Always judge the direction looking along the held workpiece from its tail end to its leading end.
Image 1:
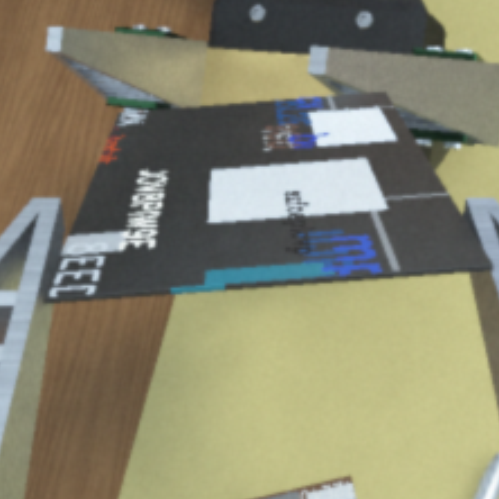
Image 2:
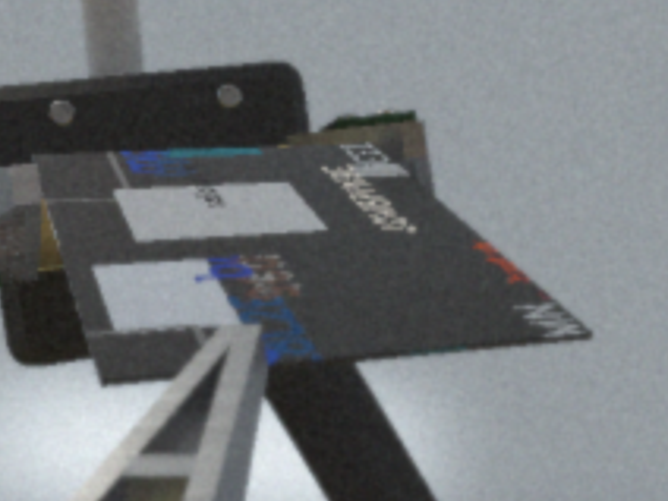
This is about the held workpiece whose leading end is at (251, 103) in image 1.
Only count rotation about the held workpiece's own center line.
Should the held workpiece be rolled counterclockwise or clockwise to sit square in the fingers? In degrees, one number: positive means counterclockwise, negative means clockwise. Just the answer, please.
-5
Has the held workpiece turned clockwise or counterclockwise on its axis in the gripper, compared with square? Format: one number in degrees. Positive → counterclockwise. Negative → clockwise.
5
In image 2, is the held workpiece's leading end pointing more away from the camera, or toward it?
Toward
